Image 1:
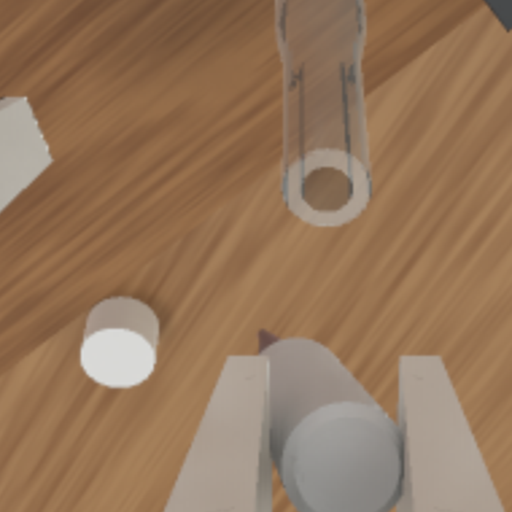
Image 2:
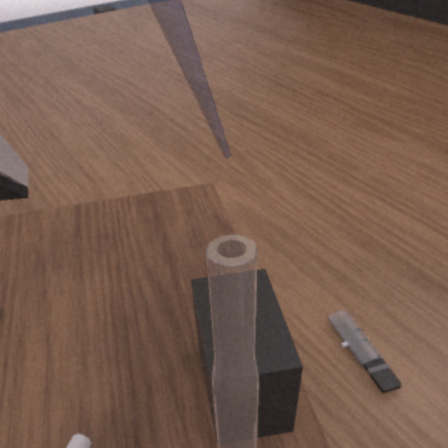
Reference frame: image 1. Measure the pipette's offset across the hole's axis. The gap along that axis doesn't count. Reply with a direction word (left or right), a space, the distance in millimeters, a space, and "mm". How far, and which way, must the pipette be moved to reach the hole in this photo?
right 9.0 mm
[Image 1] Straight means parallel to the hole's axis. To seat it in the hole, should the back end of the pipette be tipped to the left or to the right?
left
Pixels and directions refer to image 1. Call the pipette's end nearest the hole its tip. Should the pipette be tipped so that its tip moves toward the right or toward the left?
Its tip should move toward the right.
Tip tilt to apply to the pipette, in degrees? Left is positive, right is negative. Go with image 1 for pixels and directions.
-6°
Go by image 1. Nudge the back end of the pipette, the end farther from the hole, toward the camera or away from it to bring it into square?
Away from it
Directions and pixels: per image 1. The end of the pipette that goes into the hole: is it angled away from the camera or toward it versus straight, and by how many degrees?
Away from the camera, 29°
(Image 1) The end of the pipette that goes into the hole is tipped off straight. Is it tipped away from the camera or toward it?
away
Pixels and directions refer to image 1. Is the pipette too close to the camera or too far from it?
Too far
